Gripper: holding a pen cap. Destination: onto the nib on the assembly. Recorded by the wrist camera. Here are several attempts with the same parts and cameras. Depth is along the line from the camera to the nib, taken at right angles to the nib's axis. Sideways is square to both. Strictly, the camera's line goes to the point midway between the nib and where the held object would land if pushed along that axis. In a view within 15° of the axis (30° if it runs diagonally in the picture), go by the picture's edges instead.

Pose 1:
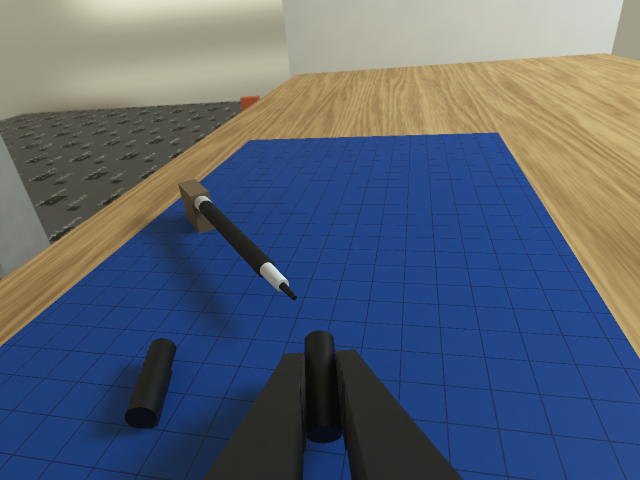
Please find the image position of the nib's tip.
(294, 298)

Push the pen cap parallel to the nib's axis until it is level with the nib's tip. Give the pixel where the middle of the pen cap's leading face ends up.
(284, 302)

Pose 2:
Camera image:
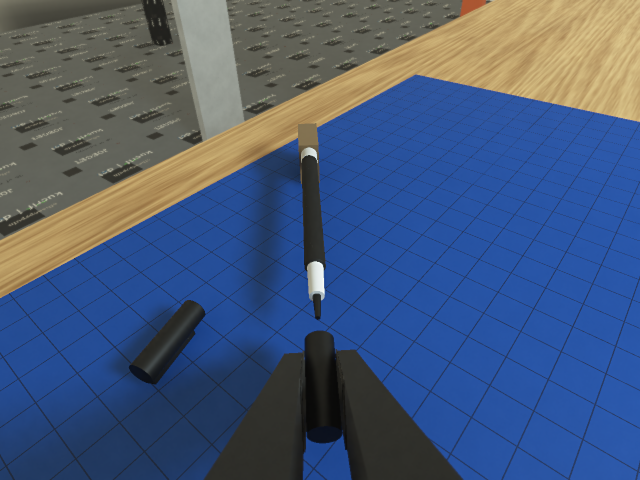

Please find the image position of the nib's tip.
(317, 318)

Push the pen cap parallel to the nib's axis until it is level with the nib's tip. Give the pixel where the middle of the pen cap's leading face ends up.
(317, 318)

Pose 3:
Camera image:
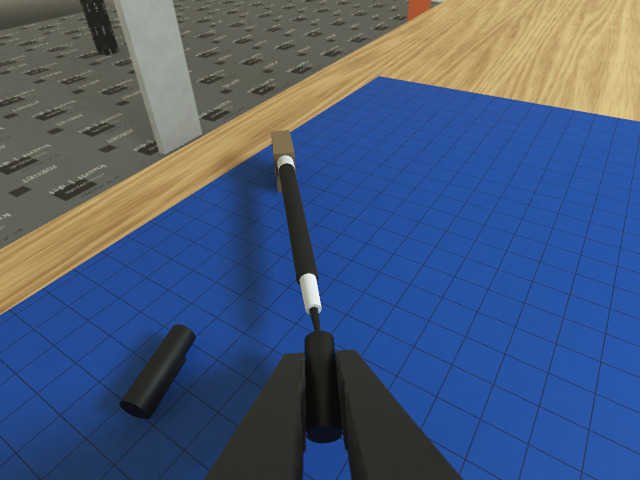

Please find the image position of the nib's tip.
(318, 332)

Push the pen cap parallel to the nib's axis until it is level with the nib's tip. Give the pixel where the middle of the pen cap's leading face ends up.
(317, 332)

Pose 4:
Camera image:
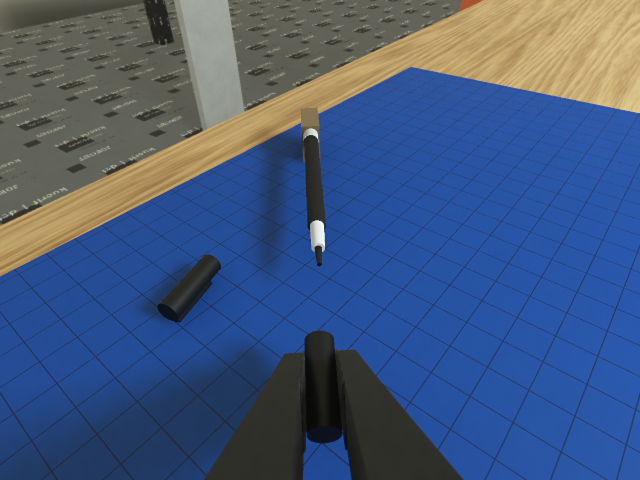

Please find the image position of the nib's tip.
(319, 264)

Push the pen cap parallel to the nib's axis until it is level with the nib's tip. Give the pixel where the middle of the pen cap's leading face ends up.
(314, 261)

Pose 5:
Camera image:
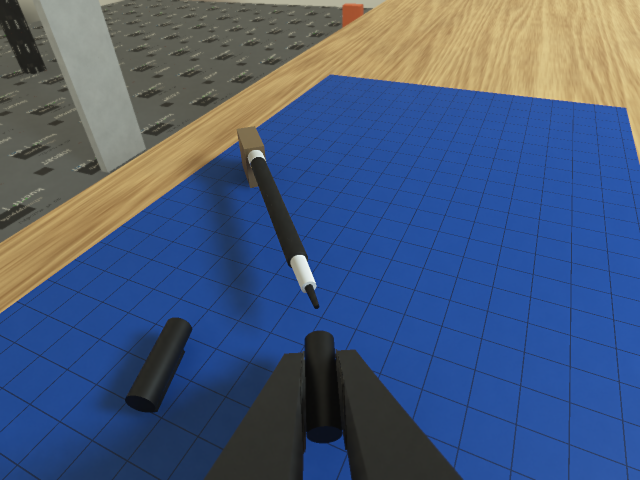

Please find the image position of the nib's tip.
(316, 307)

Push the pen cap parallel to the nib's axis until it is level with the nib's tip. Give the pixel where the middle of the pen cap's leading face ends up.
(309, 315)

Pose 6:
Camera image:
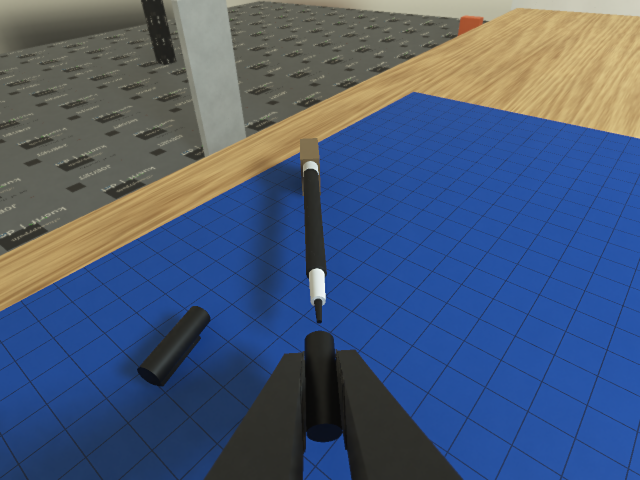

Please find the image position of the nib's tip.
(319, 321)

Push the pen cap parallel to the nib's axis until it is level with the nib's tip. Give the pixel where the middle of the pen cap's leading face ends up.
(317, 312)

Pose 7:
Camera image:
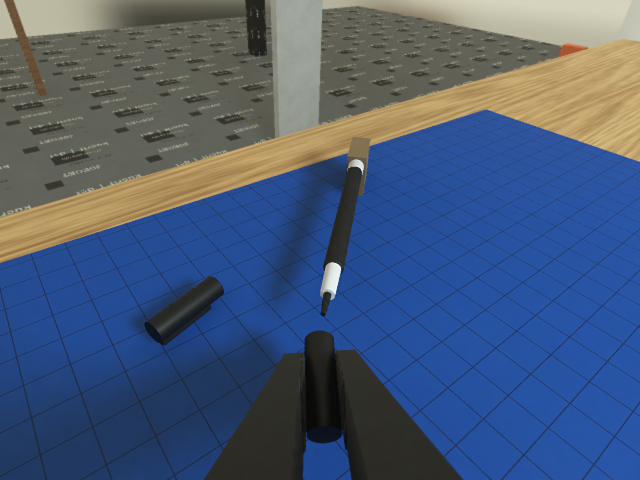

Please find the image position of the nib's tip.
(323, 314)

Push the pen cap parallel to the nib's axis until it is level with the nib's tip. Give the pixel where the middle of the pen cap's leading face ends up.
(325, 311)

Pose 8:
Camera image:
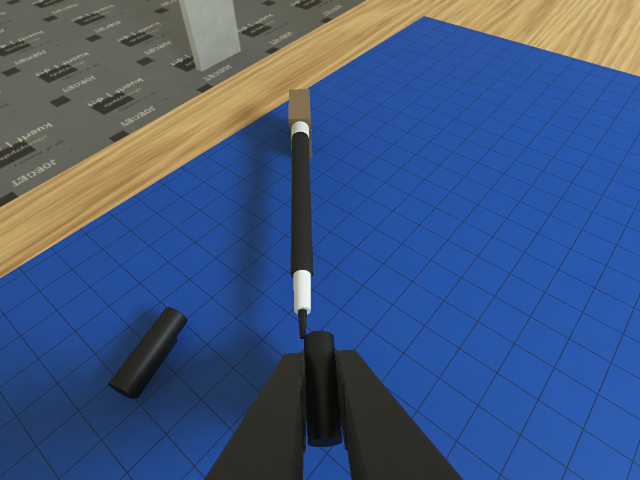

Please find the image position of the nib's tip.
(302, 337)

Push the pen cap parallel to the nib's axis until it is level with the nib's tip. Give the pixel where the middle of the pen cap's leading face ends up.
(318, 334)
